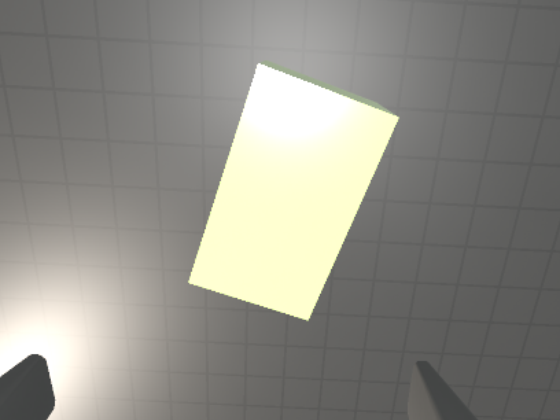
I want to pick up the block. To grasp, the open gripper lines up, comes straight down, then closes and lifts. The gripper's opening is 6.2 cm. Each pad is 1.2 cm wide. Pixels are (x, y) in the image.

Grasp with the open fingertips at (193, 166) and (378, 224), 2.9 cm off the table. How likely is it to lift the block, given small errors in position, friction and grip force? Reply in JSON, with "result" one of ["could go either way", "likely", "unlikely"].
{"result": "likely"}
